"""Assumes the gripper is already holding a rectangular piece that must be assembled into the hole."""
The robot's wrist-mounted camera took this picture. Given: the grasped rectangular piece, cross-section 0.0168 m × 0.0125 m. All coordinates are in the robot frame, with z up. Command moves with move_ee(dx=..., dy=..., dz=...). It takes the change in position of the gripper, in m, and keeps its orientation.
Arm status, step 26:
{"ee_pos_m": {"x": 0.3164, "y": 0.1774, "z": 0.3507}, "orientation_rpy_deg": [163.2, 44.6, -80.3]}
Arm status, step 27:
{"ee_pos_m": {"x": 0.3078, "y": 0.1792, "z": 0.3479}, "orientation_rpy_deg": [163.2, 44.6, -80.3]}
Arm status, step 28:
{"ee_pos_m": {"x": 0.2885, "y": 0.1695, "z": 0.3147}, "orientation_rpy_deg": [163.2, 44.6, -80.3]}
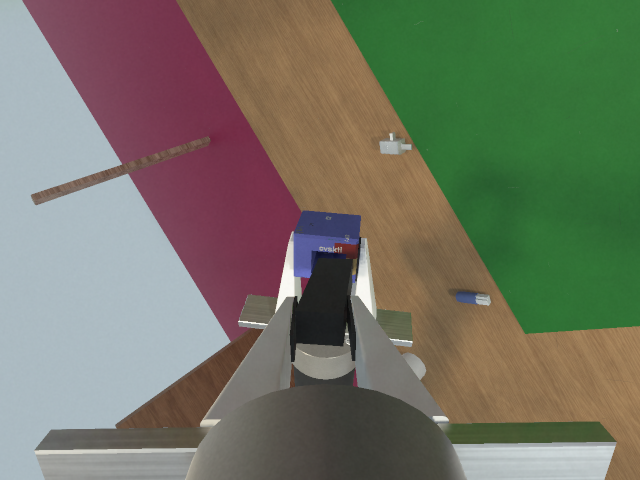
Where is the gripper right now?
{"x": 0.2885, "y": 0.1695, "z": 0.3147}
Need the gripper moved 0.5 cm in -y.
move_ee(dx=0.0000, dy=-0.0050, dz=0.0000)
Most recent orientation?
[163.2, 44.6, -80.3]
